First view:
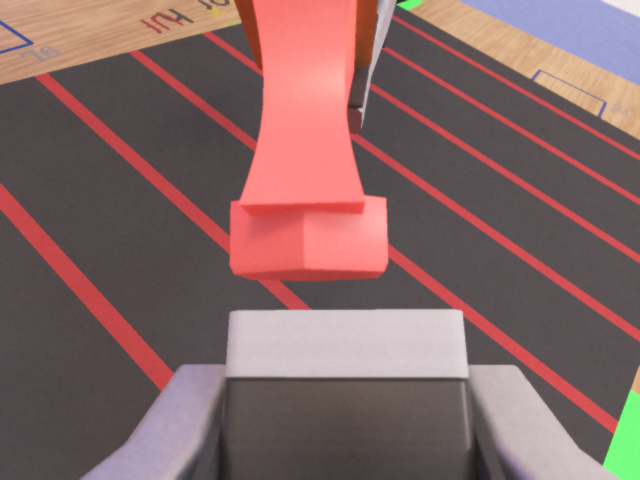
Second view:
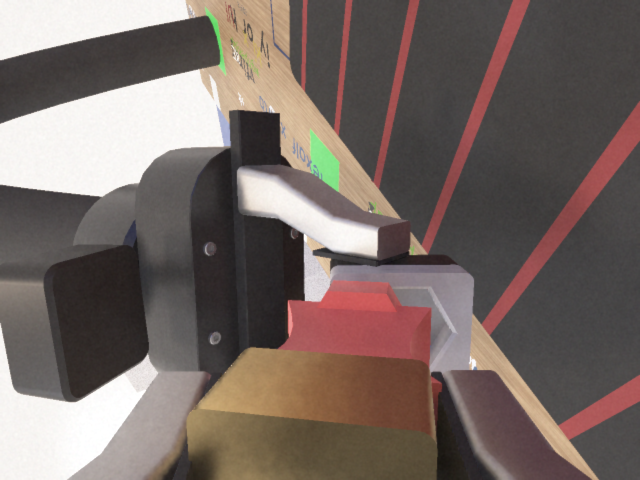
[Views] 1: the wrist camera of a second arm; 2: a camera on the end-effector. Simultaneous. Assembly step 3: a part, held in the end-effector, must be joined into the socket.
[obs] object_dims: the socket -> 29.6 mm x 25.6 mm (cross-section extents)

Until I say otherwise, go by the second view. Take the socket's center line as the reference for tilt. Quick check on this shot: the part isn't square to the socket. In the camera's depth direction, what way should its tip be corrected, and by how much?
Toward the camera, 3°

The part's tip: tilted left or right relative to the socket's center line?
Right

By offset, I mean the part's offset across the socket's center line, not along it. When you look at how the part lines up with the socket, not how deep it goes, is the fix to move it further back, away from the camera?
Yes

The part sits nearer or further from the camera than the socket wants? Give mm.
Nearer, 8.7 mm.

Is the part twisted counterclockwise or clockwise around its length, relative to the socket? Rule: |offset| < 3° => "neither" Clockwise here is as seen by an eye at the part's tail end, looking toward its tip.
neither
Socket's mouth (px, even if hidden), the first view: [344, 329]
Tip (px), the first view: [311, 276]
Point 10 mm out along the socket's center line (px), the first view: [344, 277]
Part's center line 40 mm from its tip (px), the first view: [309, 56]
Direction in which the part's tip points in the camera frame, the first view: [0.01, 0.99, -0.16]
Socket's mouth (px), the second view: [400, 333]
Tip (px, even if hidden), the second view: [361, 324]
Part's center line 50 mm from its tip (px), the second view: [328, 435]
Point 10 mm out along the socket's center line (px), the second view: [406, 348]
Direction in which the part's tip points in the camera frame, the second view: [0.19, -0.17, 0.97]
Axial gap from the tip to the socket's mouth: 7.3 mm
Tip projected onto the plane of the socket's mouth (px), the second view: [359, 315]
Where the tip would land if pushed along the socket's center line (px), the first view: [311, 319]
